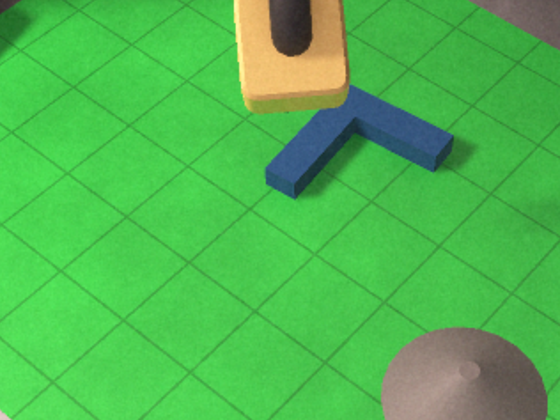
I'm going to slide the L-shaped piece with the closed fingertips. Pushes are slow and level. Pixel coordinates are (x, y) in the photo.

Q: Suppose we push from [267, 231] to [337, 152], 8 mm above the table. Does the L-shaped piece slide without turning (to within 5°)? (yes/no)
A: yes
